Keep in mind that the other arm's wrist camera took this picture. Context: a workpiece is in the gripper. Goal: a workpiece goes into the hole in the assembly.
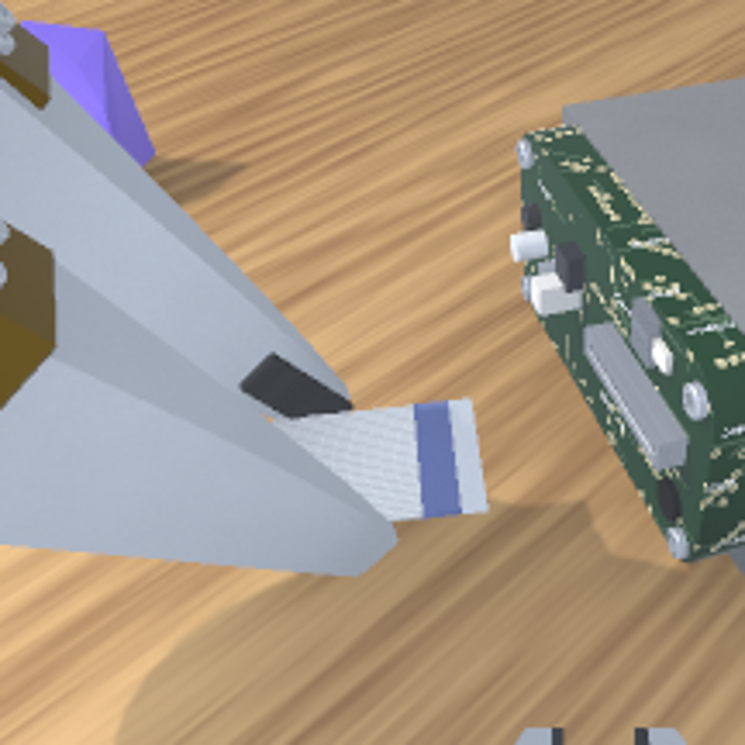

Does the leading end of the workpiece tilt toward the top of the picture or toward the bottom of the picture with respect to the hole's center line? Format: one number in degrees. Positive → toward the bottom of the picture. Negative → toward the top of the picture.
7
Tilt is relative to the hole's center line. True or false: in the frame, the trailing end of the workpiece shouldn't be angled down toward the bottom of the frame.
False
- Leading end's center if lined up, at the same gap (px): (475, 428)
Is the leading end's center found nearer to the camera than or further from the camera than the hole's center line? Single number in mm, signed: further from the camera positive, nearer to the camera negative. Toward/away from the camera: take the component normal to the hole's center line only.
1.6
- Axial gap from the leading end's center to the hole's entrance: 25.0 mm
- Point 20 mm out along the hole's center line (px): (505, 421)
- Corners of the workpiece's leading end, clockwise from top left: (471, 399), (487, 505), (487, 510), (471, 403)
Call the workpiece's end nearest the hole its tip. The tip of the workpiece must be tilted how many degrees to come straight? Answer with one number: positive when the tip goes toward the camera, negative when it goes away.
-8°
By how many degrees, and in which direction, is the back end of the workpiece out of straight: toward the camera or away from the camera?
8°, away from the camera
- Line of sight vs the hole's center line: 72°
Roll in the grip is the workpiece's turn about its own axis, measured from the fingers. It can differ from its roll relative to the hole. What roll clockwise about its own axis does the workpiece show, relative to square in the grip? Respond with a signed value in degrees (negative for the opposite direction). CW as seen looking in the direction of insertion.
-2
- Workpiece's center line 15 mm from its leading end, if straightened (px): (389, 472)
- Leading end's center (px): (479, 451)
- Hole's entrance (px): (618, 395)
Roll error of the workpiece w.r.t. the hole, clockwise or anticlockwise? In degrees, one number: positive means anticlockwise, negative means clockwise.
3
